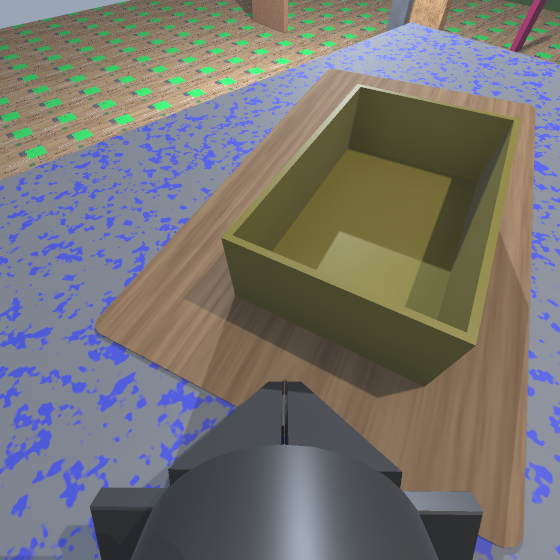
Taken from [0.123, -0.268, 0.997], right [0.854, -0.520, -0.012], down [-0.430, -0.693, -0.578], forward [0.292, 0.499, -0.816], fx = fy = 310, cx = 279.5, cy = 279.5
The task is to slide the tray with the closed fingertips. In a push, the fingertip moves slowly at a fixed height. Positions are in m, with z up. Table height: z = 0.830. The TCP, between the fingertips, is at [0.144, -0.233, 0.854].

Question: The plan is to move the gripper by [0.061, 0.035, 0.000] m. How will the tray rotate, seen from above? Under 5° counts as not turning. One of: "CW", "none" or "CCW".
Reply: none
